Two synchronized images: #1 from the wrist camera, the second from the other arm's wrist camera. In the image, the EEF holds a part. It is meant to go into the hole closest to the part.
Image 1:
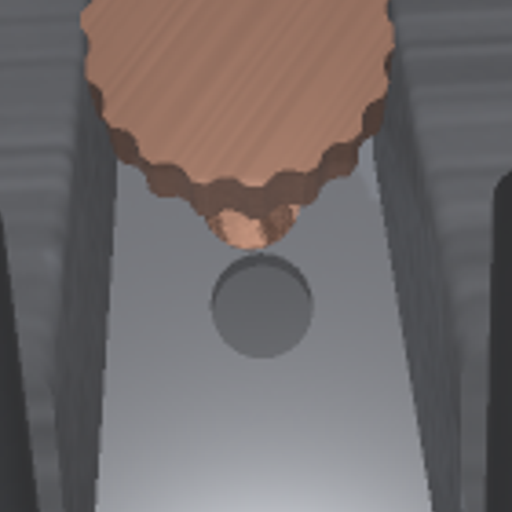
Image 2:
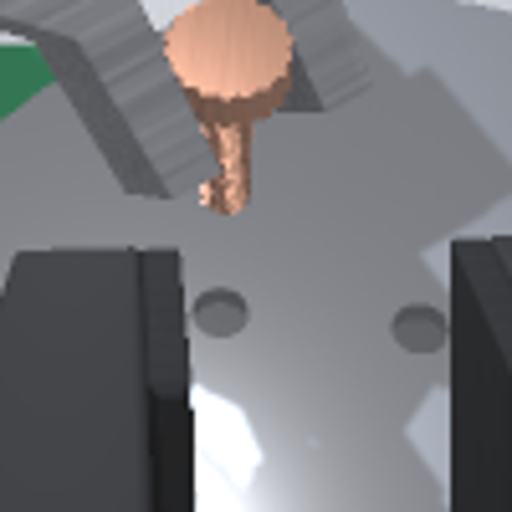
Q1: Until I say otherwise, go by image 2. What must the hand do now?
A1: It's lined up and straight, so push it straight in.
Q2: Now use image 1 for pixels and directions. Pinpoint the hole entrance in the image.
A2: [262, 305]
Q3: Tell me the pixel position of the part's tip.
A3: [250, 201]
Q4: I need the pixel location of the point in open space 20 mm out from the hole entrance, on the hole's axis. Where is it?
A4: [260, 237]
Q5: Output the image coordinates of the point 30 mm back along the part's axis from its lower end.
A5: [238, 32]
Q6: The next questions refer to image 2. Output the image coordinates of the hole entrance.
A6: [220, 312]
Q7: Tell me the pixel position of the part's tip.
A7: [225, 194]
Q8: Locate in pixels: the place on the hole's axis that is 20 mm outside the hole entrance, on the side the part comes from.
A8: [221, 233]
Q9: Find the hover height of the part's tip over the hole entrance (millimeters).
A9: 29 mm
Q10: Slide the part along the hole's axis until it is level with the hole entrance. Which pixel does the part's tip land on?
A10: [224, 311]
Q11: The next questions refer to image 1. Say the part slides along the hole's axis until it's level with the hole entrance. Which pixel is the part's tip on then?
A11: [254, 304]
